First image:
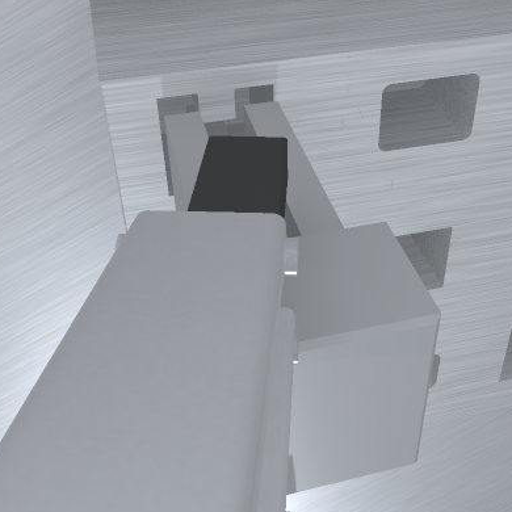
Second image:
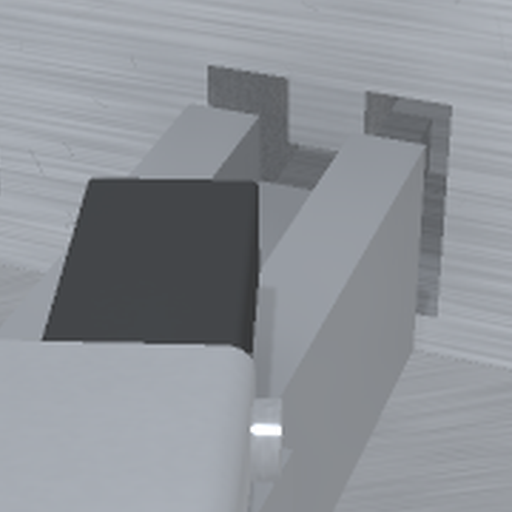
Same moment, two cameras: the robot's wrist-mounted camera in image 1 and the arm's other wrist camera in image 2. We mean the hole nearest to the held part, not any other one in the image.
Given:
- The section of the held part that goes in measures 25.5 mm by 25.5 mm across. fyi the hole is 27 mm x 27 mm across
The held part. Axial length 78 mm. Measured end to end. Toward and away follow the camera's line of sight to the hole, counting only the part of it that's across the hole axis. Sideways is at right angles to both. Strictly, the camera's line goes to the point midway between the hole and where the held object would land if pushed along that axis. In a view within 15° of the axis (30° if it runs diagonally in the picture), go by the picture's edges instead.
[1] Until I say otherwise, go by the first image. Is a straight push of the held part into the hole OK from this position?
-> Yes. It's lined up and straight, so slide it straight in.
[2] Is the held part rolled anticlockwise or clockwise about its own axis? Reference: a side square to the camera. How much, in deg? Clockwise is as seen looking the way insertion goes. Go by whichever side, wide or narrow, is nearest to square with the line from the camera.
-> Clockwise, 13.4 deg
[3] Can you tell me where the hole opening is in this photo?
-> (219, 141)
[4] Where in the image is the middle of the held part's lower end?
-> (224, 154)
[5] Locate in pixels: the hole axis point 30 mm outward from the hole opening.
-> (245, 215)
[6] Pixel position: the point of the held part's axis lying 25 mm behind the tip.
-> (247, 217)
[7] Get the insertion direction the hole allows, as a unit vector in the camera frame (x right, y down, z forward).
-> [-0.26, -0.59, 0.77]
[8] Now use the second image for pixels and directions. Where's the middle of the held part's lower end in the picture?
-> (307, 223)
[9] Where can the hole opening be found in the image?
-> (325, 194)
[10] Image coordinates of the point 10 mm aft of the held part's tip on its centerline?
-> (275, 273)
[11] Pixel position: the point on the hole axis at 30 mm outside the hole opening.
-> (227, 350)
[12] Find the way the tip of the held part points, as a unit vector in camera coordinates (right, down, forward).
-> [0.34, -0.57, 0.75]
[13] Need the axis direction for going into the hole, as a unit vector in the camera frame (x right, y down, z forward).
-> [0.33, -0.57, 0.75]
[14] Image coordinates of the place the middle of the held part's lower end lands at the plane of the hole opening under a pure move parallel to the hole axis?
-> (324, 196)
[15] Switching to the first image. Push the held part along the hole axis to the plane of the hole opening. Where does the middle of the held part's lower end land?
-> (219, 141)
